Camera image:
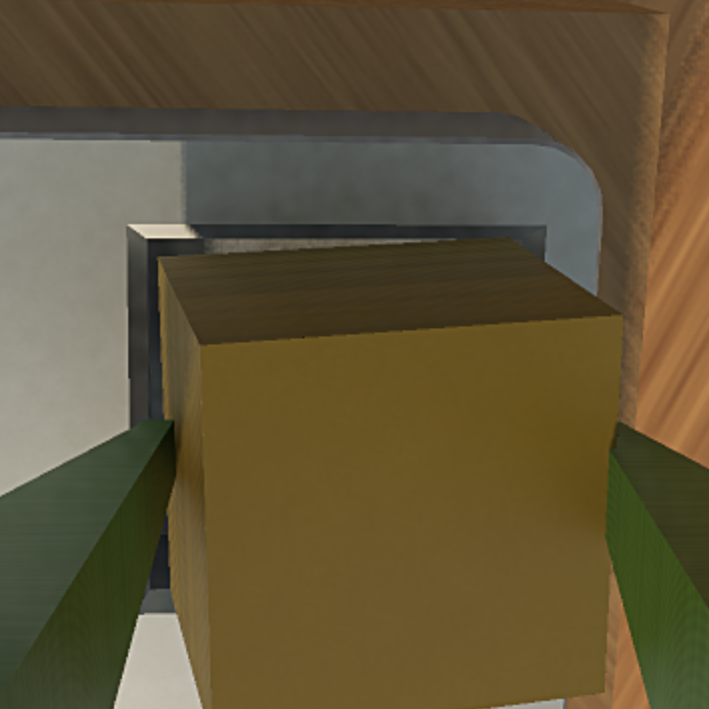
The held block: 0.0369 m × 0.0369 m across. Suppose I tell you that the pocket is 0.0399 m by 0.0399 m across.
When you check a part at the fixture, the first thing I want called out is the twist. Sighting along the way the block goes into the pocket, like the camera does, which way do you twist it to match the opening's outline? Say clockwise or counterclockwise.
clockwise
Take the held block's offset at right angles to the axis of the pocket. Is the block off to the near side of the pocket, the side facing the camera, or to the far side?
near
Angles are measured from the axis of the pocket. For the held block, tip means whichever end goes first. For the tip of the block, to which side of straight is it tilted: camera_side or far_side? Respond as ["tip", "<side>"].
["tip", "camera_side"]
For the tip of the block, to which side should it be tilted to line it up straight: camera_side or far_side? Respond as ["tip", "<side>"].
["tip", "far_side"]
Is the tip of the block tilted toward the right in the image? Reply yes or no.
no
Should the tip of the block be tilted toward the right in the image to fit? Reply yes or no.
yes
